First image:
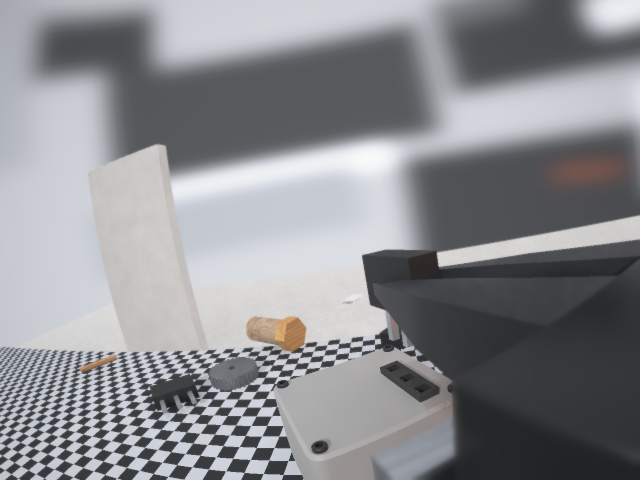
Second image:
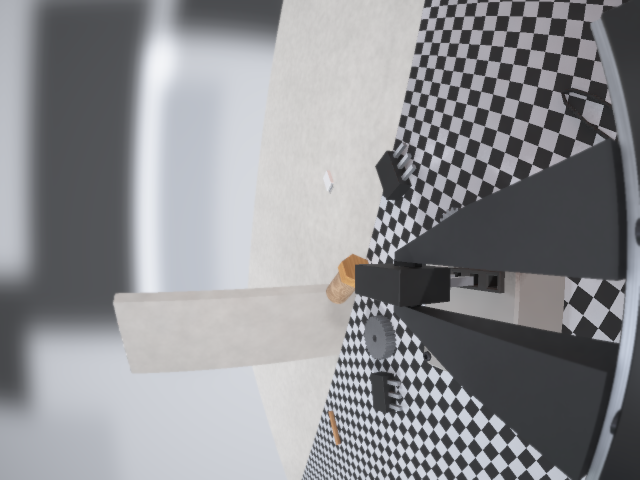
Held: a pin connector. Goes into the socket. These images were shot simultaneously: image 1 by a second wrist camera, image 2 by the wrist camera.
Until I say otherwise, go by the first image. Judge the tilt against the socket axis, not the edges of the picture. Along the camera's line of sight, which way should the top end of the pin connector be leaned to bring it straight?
Toward the camera
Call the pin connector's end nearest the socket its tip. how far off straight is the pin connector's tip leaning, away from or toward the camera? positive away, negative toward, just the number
-3°
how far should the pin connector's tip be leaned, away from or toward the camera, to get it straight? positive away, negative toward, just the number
+3°
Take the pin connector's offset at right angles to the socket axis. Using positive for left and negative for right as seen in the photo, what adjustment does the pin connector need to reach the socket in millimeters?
+2.1 mm
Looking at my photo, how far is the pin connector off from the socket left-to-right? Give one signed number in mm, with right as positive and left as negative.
+2.1 mm
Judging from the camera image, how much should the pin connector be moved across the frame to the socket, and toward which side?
2.1 mm toward the left
